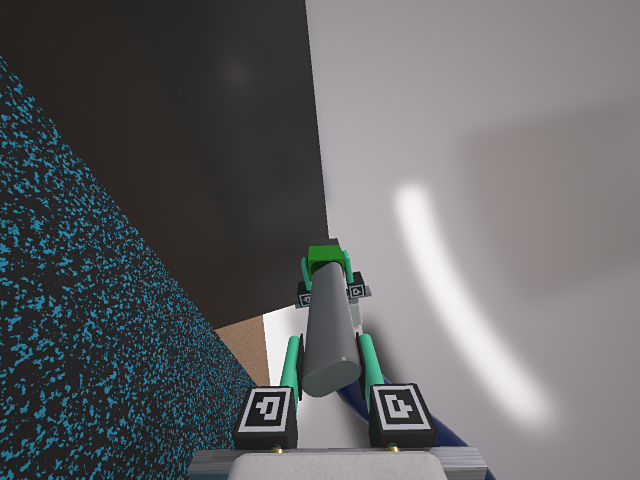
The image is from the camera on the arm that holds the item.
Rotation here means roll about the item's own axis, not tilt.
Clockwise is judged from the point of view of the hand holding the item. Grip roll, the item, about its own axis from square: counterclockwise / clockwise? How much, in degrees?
31° counterclockwise
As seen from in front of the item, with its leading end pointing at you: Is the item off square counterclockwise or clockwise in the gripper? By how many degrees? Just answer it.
31° clockwise
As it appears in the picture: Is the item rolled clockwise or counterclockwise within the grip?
Counterclockwise
